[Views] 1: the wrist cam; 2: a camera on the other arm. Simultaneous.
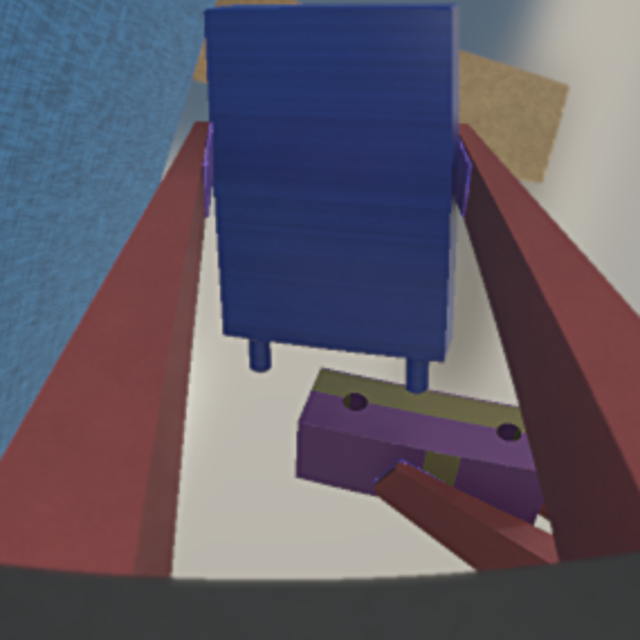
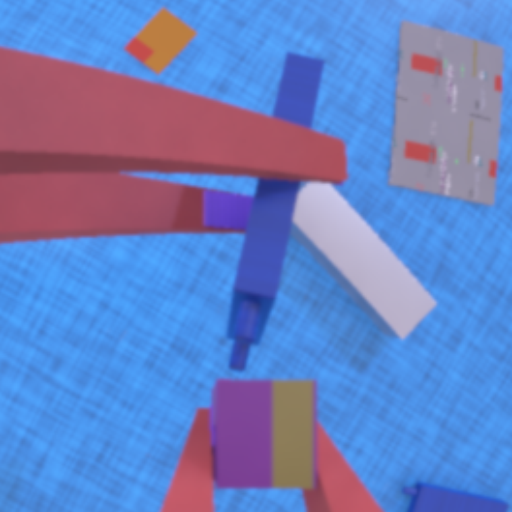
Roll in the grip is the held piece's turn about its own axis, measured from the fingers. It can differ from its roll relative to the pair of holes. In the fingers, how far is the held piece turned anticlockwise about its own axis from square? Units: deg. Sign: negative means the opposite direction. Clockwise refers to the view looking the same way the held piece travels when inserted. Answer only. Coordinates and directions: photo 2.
-20.3

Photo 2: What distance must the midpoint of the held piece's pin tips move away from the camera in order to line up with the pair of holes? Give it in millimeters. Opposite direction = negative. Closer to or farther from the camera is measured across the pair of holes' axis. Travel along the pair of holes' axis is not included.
-19.3

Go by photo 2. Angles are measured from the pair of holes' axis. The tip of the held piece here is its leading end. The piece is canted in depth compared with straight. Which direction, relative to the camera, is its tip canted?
Toward the camera

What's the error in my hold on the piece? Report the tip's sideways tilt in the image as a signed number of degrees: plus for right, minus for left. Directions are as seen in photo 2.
-12.3°

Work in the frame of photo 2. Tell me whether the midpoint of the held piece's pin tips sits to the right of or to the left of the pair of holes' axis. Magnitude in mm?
Left, 3.6 mm

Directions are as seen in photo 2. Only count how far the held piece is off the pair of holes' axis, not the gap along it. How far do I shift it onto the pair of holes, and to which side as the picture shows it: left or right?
3.6 mm to the right
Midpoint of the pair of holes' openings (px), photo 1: [431, 417]
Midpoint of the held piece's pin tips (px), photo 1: [336, 379]
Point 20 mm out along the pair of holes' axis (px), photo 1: [445, 344]
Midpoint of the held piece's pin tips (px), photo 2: [239, 357]
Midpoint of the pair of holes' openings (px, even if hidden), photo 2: [256, 385]
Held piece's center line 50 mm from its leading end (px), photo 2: [280, 169]
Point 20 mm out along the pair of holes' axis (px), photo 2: [255, 288]
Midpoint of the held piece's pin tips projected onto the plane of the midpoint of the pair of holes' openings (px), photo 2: [239, 389]
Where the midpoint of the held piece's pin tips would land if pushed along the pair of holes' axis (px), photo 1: [334, 405]

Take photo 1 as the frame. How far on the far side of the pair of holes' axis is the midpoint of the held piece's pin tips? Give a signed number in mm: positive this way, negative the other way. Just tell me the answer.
0.1
